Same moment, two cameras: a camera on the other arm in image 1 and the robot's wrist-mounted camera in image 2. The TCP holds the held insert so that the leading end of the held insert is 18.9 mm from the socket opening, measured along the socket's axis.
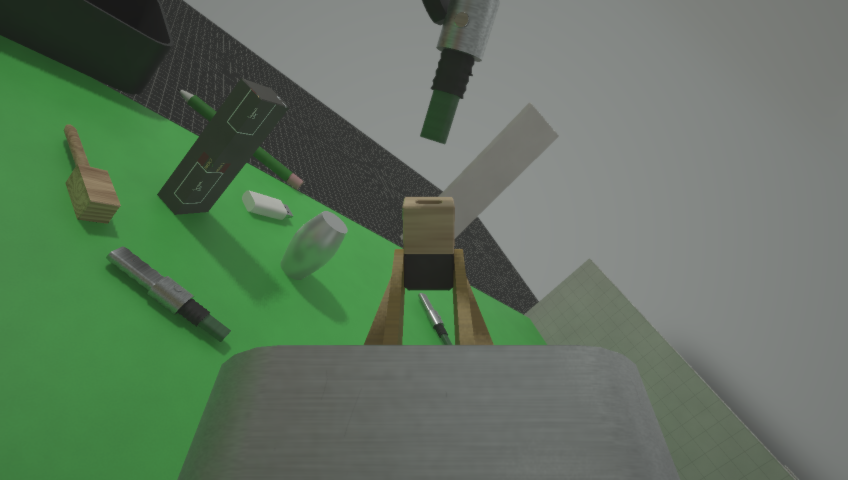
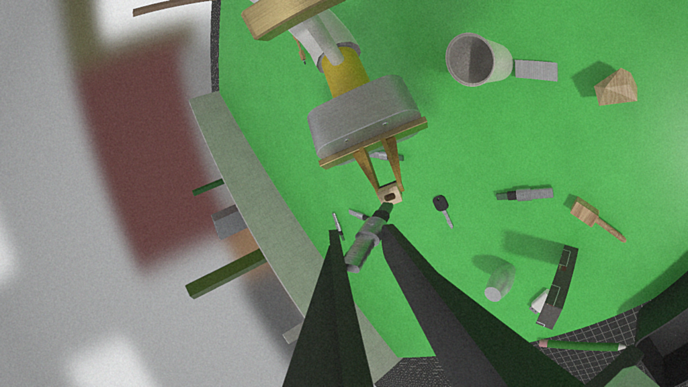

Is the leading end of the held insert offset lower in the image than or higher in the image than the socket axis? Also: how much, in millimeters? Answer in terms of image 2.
lower, 1.4 mm
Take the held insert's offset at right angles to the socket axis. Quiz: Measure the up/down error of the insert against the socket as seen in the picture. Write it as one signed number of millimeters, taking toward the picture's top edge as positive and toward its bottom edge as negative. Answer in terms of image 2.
-1.4 mm
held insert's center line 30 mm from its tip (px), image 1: [463, 39]
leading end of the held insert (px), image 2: [387, 205]
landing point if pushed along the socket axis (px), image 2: [388, 198]
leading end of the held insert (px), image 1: [432, 140]
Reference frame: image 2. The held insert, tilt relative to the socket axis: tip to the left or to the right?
right
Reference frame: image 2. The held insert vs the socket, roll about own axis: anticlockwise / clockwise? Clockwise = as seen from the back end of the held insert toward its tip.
clockwise
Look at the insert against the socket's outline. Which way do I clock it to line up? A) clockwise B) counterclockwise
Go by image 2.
B
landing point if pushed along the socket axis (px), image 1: [432, 200]
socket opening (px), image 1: [428, 201]
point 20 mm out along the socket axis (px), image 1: [428, 137]
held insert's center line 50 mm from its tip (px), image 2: [361, 247]
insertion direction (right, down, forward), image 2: [0.20, -0.21, 0.96]
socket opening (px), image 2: [389, 197]
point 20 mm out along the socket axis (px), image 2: [388, 203]
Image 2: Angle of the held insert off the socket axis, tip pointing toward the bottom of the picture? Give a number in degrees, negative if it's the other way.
-13
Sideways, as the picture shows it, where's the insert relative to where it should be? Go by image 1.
Too far right
